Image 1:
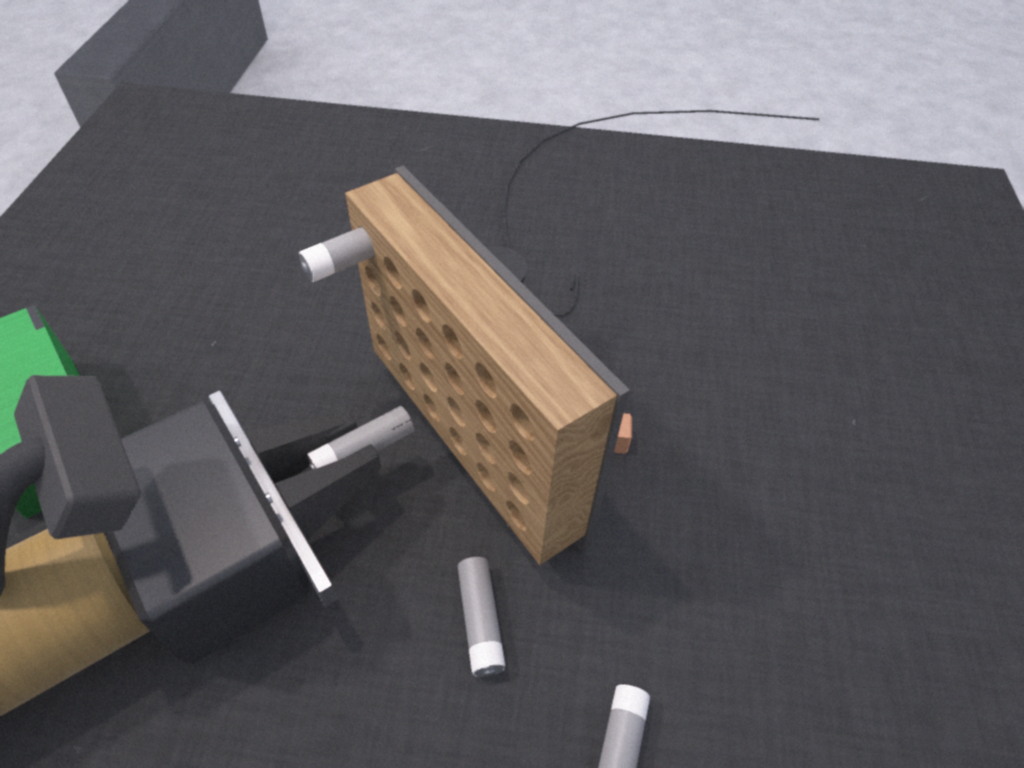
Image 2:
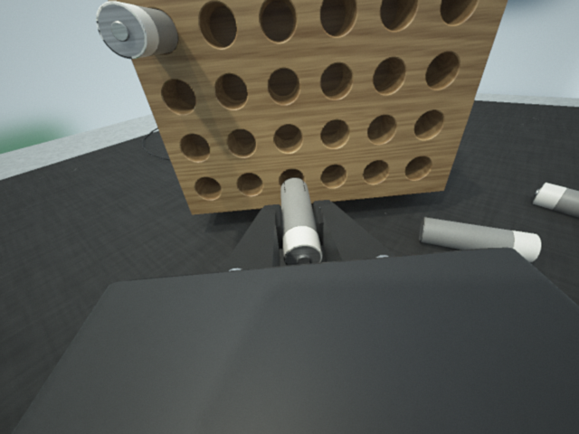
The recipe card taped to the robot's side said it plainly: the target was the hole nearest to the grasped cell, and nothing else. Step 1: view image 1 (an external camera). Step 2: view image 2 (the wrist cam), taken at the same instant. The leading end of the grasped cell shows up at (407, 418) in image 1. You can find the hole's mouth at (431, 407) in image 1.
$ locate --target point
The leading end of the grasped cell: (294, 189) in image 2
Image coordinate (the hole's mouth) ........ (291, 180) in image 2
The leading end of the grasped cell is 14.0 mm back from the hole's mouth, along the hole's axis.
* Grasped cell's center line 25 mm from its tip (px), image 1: (362, 442)
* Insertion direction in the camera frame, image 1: [0.82, -0.44, 0.38]
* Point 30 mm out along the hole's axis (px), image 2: (295, 210)
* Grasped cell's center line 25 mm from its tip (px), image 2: (297, 218)
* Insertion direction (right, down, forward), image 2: [-0.05, -0.59, 0.80]
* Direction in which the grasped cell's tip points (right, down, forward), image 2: [-0.05, -0.59, 0.80]
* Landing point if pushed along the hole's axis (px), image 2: (292, 177)
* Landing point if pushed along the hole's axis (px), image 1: (431, 405)

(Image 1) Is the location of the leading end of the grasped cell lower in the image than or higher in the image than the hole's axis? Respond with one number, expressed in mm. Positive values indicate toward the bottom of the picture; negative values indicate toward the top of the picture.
-1

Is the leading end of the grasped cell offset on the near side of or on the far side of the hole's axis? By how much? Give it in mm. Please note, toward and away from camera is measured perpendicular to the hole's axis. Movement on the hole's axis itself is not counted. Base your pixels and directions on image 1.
Near side, 2 mm

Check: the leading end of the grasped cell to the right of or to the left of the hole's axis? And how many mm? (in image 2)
Right, 1 mm
